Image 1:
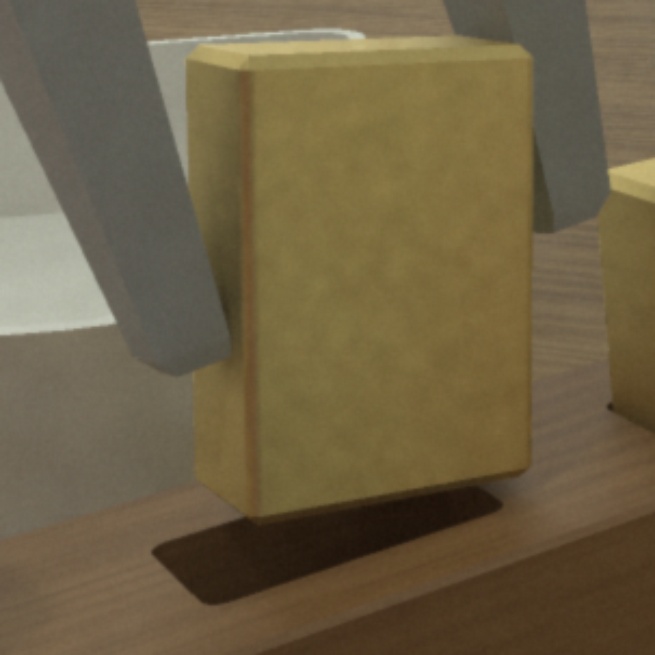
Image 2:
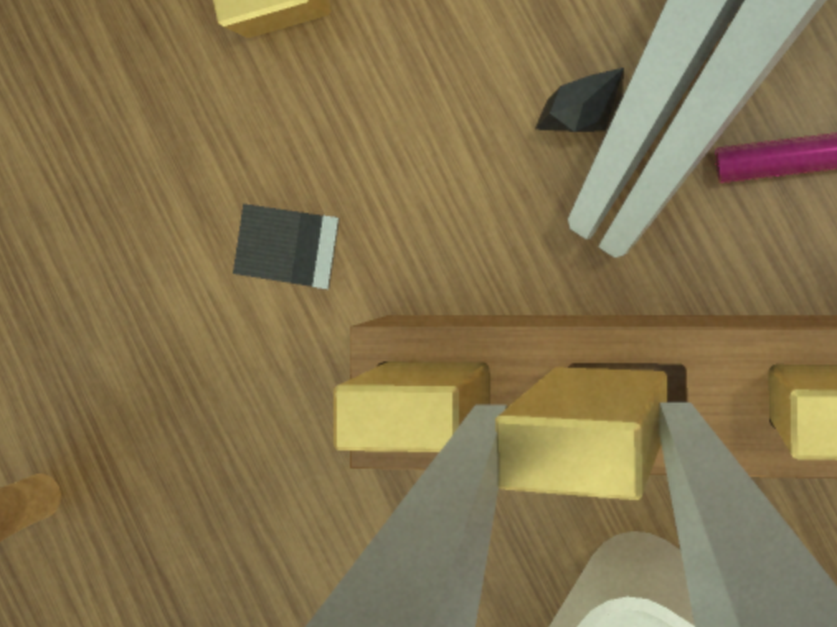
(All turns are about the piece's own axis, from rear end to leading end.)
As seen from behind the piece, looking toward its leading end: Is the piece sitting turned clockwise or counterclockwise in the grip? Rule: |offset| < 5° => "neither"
neither
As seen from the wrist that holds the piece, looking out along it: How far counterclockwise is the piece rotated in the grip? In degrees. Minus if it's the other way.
0.7
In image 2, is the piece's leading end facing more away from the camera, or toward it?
Away
